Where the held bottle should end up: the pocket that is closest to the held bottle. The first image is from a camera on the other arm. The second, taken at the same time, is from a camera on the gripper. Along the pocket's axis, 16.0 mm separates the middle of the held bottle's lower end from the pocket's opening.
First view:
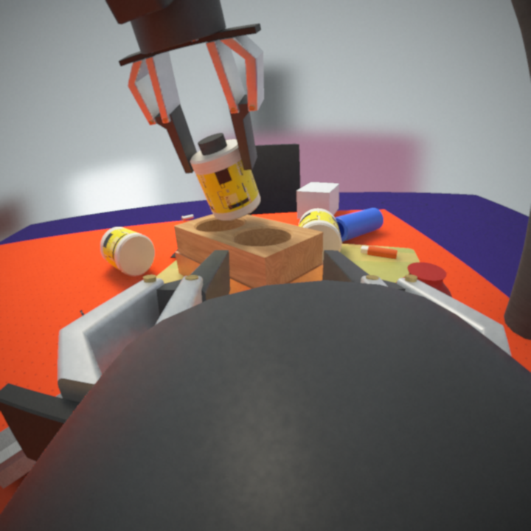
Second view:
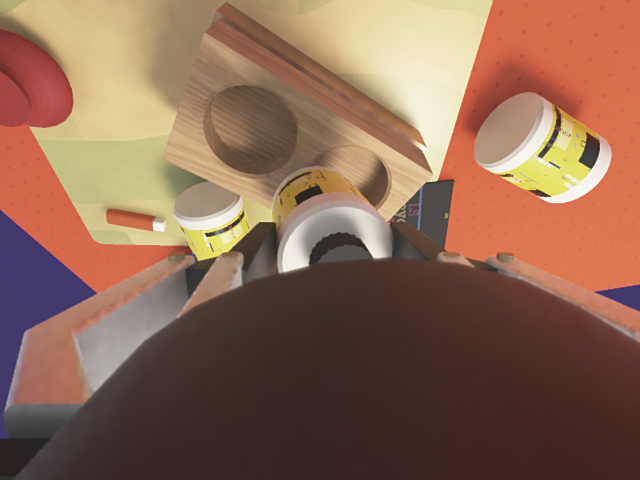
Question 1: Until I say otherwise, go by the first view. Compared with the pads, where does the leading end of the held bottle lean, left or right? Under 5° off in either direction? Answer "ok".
right

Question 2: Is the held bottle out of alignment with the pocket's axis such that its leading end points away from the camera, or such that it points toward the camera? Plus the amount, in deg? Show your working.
If it were straight, the held bottle would be seen about 77° from end-on
It's seen about 64° from end-on
Its rear end leans 77 - 64 = 13° toward the camera, so its leading end points away from the camera
Answer: 13° away

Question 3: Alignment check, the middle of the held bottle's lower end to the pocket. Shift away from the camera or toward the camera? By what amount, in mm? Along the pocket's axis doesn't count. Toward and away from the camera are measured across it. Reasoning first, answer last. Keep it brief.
The first view: leading end at [237, 207], pocket at [220, 223]
The second view: leading end at [314, 208], pocket at [346, 186]
Let g be the gap along the axis, d the offset away from the first view's camera, and s the offset to the right in the first view
s ≈ 19.4 mm
In the first view it looks 14.4 mm out along the axis: 0.96 g + 0.27 d - 0.01 s = 14.4
In the second view it looks 10.3 mm out along the axis: 0.56 g + 0.81 d + 0.2 s = 10.3
Solving: g = 16.1 mm, d = -3.2 mm
Answer: 3.2 mm away

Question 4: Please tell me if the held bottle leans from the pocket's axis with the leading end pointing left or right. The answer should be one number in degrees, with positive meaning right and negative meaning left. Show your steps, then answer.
Leading end at [237, 207]
50 mm back along its center line: [220, 164]
If it were straight, that would be at [233, 159]
The difference has a component of 13.7 px left
At about 1.03 px/mm, that's 13.7 / 1.03 = 13.3 mm
Its rear end leans asin(13.3 / 50) = 15° that way, so its leading end points right
Answer: 15

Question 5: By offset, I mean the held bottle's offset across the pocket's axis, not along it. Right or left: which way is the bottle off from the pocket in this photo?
It's off to the right.

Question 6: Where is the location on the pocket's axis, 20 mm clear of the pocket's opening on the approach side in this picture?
[218, 204]

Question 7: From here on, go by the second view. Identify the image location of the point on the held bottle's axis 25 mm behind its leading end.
[322, 224]

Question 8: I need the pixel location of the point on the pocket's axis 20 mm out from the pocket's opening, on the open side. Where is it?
[348, 206]

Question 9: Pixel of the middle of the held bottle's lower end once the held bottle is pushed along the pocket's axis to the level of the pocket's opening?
[315, 192]

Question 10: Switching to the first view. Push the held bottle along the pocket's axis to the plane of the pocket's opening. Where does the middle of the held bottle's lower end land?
[238, 222]

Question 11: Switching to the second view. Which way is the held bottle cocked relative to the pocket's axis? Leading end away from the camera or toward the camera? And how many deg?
17° away

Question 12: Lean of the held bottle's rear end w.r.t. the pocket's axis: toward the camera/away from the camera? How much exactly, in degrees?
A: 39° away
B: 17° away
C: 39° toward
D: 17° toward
D
